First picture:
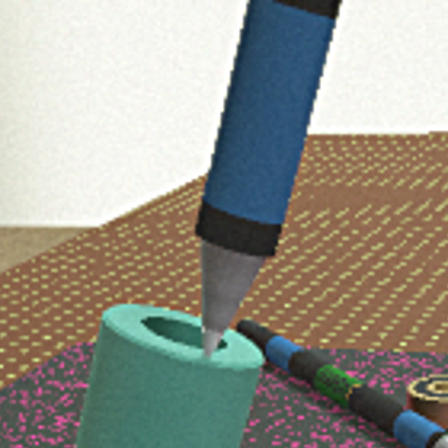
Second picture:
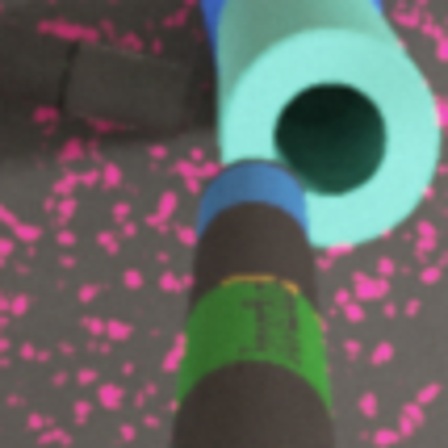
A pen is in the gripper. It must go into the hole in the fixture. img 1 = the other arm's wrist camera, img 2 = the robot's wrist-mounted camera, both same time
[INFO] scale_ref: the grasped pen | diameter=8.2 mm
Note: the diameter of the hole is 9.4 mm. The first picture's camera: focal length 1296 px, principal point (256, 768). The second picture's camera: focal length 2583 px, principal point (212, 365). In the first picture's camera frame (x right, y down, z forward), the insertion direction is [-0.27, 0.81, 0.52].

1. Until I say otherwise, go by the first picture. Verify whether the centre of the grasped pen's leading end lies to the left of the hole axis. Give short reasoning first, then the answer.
Leading end at (207, 355), hole at (184, 333)
Gap along the axis ≈ 0.2 mm
Pushed straight in, it lands at (206, 356)
Its miss has a component of 27.0 px to the right
Scale that way ≈ 9.71 px/mm
Offset = 27.0 / 9.71 = 2.8 mm
Answer: No
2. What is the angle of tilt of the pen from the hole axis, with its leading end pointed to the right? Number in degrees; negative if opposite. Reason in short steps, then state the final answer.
Leading end at (207, 355)
30 mm back along its center line: (288, 28)
If it were straight, that would be at (290, 28)
The difference has a component of 2.5 px to the left
At about 11.25 px/mm, that's 2.5 / 11.25 = 0.2 mm
Its tail end leans asin(0.2 / 30) = 0° that way
Answer: 0
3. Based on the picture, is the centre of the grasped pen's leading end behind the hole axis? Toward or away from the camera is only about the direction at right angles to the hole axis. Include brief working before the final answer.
Leading end at (207, 355), hole at (184, 333)
Gap along the axis ≈ 0.2 mm
Pushed straight in, it lands at (206, 356)
Its miss has a component of 16.5 px toward the viewer
Scale that way ≈ 2.51 px/mm
Offset = 16.5 / 2.51 = 6.6 mm
Answer: No
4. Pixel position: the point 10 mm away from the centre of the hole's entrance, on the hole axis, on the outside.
(208, 236)
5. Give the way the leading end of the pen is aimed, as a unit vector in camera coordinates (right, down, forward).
[-0.26, 0.81, 0.53]
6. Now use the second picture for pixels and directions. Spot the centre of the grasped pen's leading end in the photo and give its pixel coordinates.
(254, 186)
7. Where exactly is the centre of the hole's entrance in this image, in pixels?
(330, 139)
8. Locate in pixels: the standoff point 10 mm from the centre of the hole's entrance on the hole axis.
(335, 158)
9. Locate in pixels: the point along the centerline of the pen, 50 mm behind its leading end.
(253, 313)
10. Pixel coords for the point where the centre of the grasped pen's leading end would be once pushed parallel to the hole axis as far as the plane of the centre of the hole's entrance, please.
(254, 186)
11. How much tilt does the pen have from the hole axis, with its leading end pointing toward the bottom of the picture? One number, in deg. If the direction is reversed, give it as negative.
0
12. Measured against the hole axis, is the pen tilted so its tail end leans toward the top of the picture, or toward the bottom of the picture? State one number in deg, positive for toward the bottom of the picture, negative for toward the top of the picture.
0
